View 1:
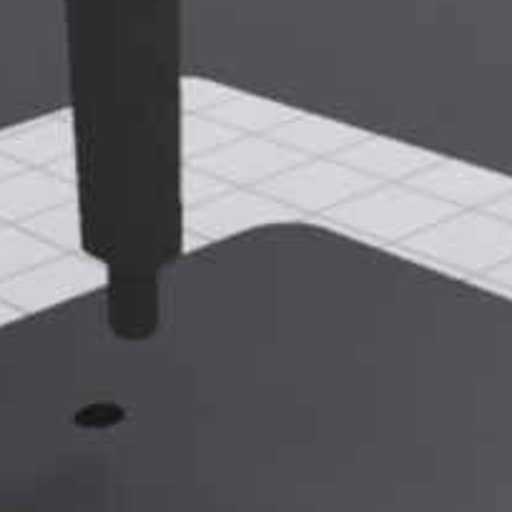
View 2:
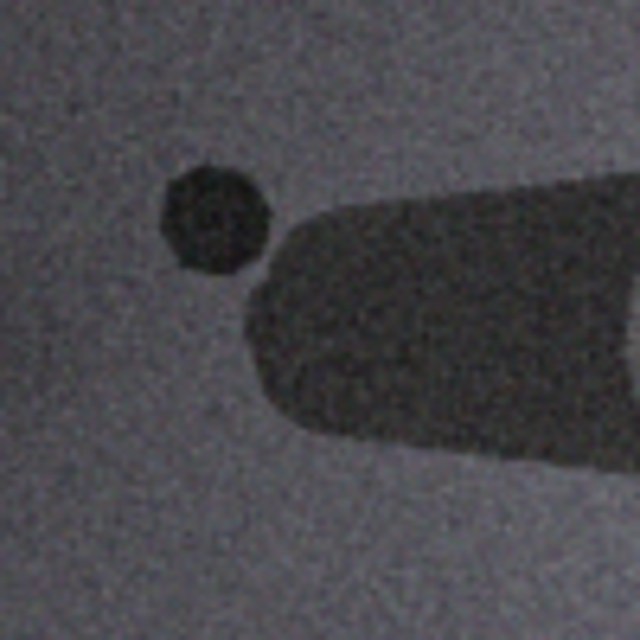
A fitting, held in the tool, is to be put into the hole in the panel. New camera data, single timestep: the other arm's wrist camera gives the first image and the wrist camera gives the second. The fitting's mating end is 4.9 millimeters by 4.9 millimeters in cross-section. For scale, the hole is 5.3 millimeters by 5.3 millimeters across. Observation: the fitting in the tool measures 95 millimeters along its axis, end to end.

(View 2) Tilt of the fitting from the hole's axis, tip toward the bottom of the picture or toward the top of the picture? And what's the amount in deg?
4° up
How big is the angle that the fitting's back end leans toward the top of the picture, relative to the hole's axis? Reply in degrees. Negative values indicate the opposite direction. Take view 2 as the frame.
-4
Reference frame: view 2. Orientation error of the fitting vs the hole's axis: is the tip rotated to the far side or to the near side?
far side
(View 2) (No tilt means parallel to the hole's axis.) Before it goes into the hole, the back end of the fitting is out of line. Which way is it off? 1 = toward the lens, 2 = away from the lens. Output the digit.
1
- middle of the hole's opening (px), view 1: (98,414)
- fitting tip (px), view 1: (134,331)
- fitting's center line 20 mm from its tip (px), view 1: (127,140)
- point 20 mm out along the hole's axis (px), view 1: (77,234)
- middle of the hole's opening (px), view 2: (216,220)
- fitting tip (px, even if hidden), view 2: (288,323)
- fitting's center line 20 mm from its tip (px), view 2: (434,323)
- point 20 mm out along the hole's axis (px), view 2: (346,174)
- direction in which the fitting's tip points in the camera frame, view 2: [-0.53, 0.00, 0.85]
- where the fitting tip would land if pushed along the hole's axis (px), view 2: (221,339)
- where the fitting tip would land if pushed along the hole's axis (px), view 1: (144,427)
